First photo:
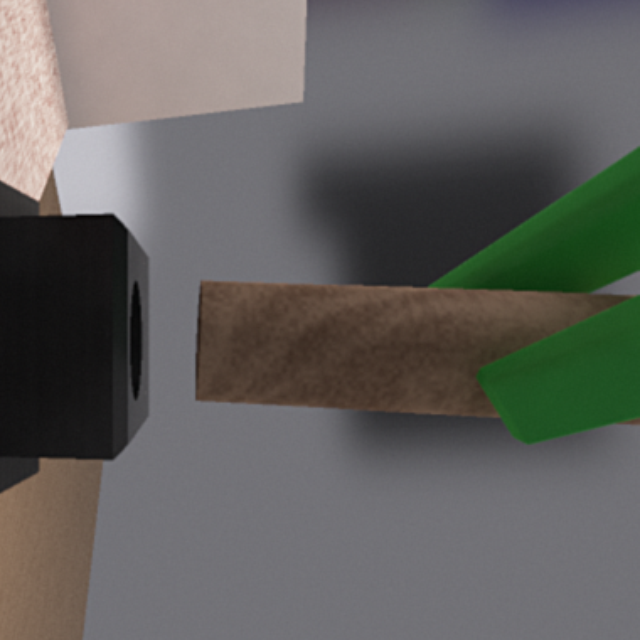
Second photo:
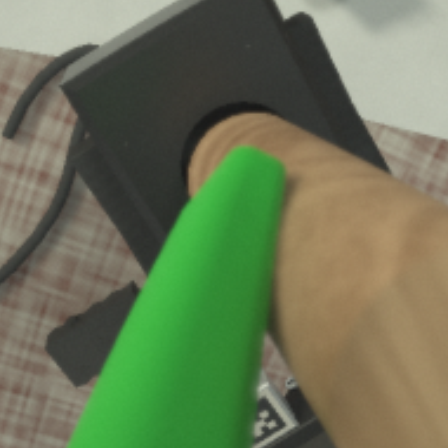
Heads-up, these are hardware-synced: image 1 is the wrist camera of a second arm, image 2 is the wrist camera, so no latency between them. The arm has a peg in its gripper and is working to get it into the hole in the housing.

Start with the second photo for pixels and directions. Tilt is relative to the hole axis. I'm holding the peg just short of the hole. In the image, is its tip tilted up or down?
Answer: Down
